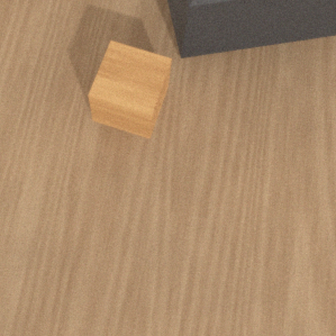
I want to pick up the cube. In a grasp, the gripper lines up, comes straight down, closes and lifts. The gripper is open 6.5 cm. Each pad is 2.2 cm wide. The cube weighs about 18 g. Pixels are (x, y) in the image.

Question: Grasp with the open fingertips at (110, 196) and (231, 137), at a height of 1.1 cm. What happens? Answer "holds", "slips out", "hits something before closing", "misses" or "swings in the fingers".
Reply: misses
